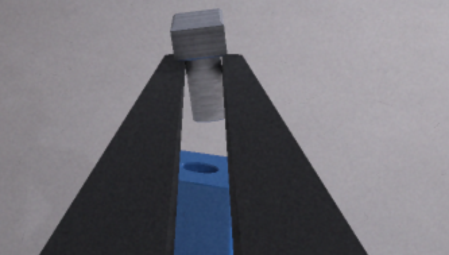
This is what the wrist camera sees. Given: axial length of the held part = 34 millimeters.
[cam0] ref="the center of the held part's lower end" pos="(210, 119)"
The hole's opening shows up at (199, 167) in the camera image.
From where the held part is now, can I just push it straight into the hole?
No. Swing the held part's upper end 7.1° right, pivoting on its lower end. Twist it 15.2° clockwise, as seen from its upper end. Shift the held part 3 mm left and 7 mm closer to the camera. Then slide it straight in.

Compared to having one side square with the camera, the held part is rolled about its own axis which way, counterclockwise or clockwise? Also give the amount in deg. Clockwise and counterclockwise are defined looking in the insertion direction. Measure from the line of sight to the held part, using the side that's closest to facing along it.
Clockwise, 2.9°
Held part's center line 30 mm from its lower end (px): (198, 29)
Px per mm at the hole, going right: 3.2
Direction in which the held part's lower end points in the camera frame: [0.12, 0.93, 0.34]
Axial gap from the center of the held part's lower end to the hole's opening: 13 mm
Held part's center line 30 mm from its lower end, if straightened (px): (211, 29)
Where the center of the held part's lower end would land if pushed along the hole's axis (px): (210, 155)
